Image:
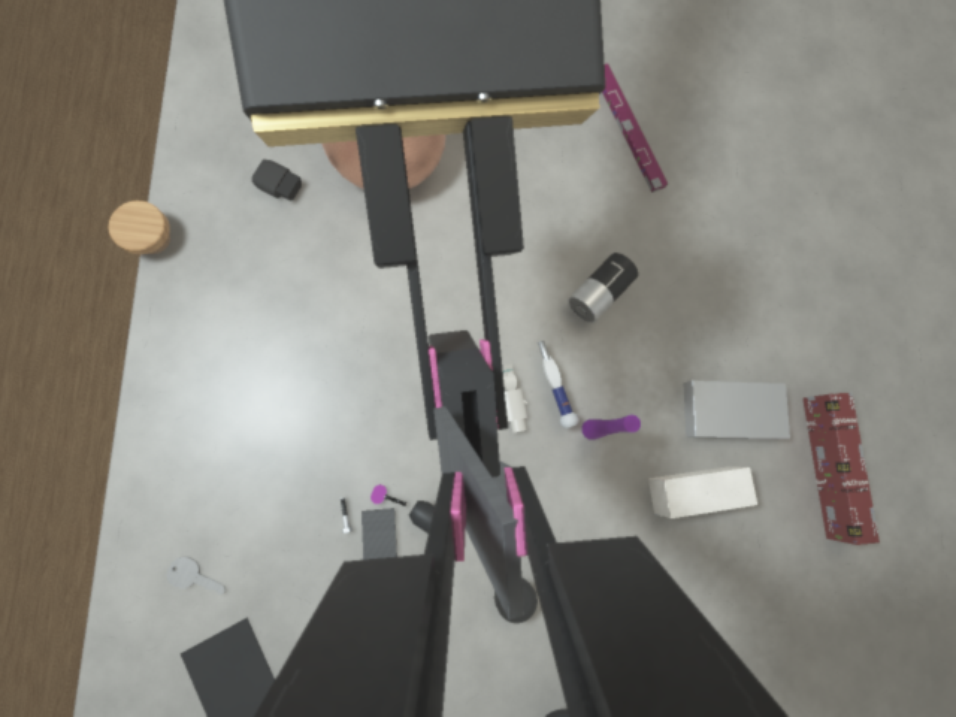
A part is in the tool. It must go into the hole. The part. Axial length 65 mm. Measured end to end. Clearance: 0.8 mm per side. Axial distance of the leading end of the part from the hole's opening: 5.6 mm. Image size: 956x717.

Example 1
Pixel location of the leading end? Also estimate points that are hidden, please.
(443, 443)
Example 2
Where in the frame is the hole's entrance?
(472, 429)
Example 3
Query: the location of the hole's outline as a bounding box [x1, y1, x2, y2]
[460, 389, 482, 466]
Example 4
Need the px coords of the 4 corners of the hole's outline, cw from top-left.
(460, 392), (476, 389), (482, 464), (468, 466)
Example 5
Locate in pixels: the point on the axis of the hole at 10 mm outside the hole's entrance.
(477, 442)
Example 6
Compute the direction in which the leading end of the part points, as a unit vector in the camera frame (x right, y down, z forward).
[-0.30, -0.32, 0.90]
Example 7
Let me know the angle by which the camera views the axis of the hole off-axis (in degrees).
27
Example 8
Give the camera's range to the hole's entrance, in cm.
18.2 cm
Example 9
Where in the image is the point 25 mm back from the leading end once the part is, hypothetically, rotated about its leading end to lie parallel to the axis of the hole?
(452, 482)
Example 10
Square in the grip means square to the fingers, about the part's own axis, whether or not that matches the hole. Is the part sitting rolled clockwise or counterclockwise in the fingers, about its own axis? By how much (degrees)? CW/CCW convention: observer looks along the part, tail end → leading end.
0°
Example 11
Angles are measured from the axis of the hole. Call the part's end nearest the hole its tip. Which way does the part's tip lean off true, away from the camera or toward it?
Toward
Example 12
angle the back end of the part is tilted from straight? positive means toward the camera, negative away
-2°
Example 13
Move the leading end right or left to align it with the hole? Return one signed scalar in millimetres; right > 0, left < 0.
11
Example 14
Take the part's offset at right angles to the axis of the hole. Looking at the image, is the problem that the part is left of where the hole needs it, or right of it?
It's left of it.
